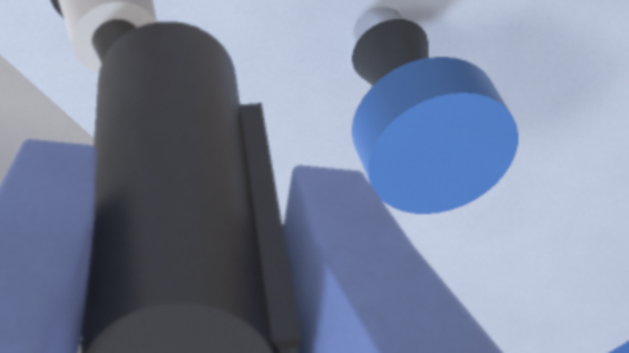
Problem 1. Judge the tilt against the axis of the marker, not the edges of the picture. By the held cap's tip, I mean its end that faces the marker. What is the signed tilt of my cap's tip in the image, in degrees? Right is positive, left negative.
6.3°
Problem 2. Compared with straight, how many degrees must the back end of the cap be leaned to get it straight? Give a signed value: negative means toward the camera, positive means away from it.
+11.1°
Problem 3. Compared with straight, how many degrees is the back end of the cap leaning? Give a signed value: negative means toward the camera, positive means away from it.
-11.1°
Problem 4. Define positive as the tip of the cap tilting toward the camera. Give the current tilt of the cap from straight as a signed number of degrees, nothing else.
-11.1
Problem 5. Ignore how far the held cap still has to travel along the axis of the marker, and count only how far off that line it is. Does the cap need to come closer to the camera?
No.
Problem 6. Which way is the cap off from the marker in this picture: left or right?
right
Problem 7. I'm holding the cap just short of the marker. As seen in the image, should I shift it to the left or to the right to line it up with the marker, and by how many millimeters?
To the left, 5 mm
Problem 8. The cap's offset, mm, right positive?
5 mm
